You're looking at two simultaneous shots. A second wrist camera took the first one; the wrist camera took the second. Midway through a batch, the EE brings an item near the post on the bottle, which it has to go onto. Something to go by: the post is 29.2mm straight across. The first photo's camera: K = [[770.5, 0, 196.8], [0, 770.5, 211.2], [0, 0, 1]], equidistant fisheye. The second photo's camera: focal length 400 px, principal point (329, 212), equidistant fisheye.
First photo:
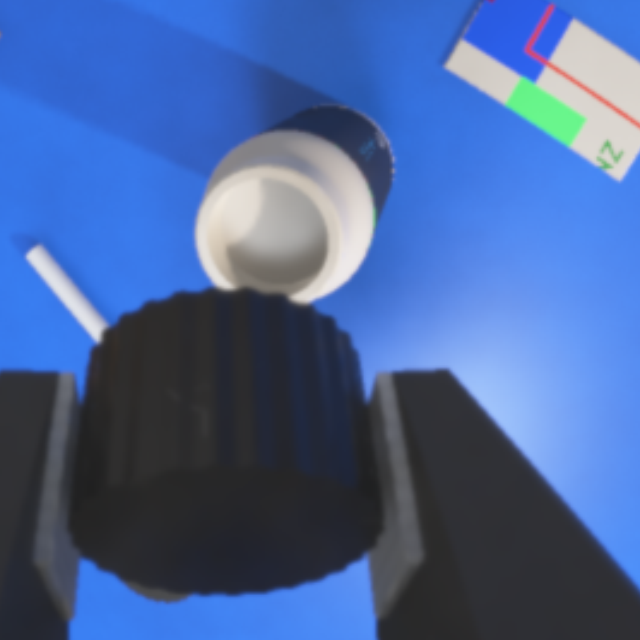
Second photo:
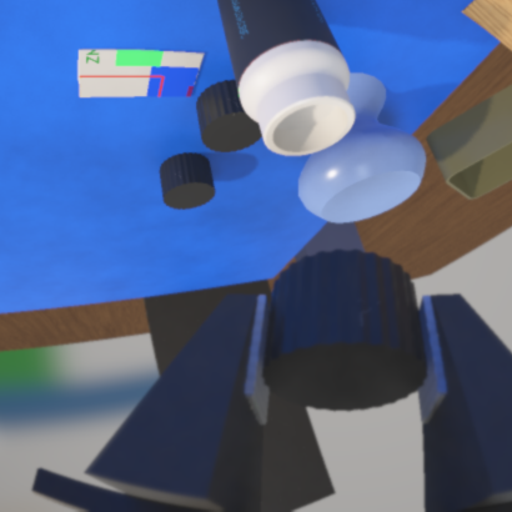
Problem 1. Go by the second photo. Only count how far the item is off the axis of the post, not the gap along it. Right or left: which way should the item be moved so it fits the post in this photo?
right

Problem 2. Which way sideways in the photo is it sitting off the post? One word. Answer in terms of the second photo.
left

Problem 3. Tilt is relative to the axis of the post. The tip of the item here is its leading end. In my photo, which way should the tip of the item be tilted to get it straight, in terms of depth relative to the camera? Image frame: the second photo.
Toward the camera

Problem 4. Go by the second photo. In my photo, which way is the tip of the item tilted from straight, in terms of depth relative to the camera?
Away from the camera

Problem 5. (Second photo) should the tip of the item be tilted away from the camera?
no

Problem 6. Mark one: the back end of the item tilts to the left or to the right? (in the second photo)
left

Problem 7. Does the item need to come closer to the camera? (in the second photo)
No.

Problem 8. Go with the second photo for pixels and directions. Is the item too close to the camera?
Yes.

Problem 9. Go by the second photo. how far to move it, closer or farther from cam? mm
farther, 4.9 mm
